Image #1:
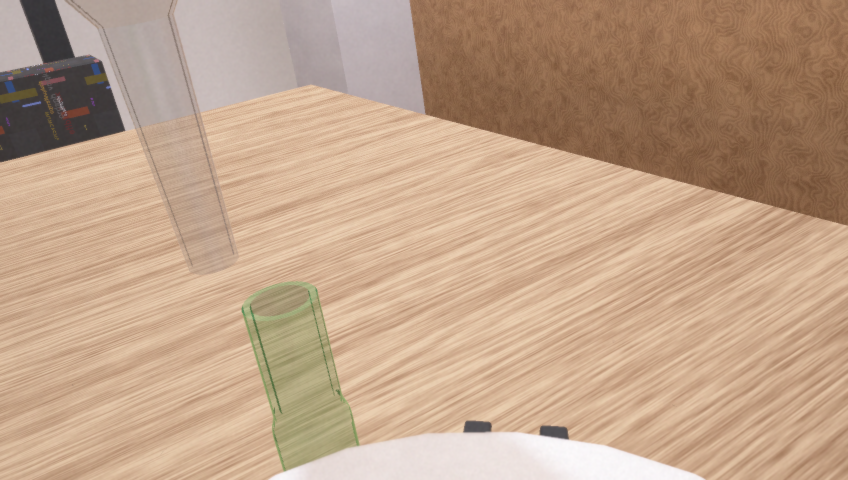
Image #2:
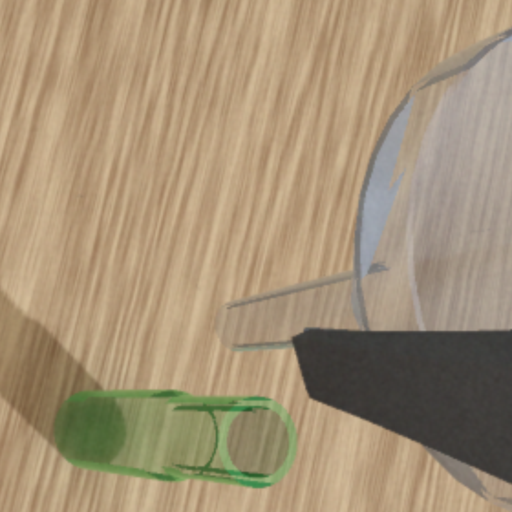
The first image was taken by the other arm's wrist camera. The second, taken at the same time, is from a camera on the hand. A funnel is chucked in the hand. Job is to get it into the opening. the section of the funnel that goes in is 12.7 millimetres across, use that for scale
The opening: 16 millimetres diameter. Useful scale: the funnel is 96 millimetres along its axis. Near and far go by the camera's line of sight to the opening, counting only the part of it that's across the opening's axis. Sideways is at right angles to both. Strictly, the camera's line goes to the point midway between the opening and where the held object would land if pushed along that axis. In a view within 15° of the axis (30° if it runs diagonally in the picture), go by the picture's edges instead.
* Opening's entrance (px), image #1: (279, 300)
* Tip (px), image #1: (213, 262)
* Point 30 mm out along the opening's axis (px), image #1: (251, 195)
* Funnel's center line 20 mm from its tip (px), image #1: (184, 171)
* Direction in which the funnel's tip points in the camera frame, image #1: [0.14, 0.88, 0.45]
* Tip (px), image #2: (238, 325)
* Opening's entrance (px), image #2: (258, 442)
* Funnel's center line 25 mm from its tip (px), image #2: (307, 314)
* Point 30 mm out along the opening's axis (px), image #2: (337, 447)
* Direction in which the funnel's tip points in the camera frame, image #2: [-0.34, 0.12, 0.93]
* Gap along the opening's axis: 28 mm
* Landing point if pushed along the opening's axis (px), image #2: (173, 332)
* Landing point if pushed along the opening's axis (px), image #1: (248, 372)
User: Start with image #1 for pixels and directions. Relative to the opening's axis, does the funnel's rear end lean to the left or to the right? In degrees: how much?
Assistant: 1 degree left
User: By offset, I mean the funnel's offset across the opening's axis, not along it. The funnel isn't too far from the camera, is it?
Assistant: No, it isn't.
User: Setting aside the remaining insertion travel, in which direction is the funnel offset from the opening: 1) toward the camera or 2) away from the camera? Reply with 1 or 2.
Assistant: 1
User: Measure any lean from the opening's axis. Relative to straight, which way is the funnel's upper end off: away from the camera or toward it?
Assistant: Its upper end is off toward the camera.
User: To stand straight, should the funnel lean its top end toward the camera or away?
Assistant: away
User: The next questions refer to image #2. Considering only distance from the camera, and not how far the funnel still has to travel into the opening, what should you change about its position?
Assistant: Move it farther from the camera
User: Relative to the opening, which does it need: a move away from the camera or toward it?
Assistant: away
